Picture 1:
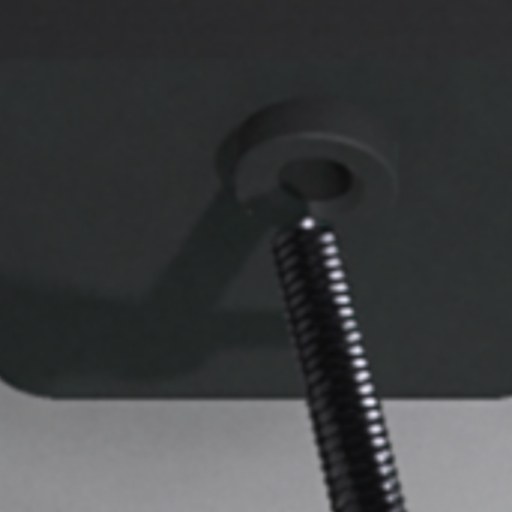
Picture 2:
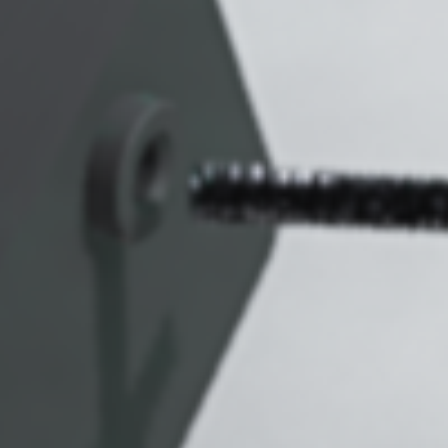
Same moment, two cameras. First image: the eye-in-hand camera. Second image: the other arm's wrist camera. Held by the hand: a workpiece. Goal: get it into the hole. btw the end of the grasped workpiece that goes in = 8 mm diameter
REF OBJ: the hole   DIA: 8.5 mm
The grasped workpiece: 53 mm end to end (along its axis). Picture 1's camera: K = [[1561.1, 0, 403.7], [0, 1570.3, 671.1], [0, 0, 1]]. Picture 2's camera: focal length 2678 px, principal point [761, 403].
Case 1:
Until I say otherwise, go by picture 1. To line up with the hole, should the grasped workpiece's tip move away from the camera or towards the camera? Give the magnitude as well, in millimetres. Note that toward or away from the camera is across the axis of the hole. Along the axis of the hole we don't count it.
0 mm
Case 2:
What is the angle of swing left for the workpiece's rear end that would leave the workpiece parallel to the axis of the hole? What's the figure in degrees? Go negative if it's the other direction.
13
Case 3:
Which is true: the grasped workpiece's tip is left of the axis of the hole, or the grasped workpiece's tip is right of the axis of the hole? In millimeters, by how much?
Left, 1 mm
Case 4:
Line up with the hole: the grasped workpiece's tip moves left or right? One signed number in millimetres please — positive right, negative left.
1
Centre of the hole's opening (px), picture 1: [315, 189]
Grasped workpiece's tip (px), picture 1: [304, 239]
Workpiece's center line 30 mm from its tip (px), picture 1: [362, 484]
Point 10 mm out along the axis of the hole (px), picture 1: [313, 268]
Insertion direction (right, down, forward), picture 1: [0.00, -0.95, 0.31]
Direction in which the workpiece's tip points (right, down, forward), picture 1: [-0.22, -0.92, 0.31]
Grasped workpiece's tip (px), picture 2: [196, 192]
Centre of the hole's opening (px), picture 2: [153, 173]
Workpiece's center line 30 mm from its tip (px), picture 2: [434, 204]
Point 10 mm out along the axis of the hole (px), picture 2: [226, 192]
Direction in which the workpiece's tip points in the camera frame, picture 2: [-1.00, -0.05, 0.07]
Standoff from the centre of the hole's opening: 6 mm
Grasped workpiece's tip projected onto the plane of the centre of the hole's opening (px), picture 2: [149, 180]
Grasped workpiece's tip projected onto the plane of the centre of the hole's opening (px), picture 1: [305, 189]
